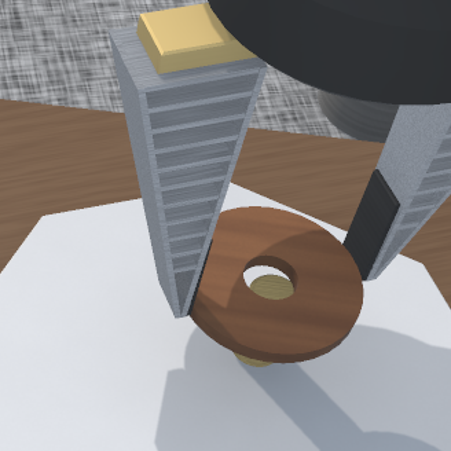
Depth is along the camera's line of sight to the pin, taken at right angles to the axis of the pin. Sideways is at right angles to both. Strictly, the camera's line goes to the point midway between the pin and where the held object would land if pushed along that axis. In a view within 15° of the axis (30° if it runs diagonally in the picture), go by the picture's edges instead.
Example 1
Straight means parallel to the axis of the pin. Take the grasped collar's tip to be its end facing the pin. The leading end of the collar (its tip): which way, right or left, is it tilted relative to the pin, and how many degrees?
Left, 2°
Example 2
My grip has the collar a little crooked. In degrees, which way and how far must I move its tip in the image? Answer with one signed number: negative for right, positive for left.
-2°
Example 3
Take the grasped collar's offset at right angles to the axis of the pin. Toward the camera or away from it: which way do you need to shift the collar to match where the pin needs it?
Away
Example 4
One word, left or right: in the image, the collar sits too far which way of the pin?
left
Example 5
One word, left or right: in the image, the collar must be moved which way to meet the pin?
right
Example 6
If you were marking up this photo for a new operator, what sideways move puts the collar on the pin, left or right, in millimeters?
Right, 2.6 mm
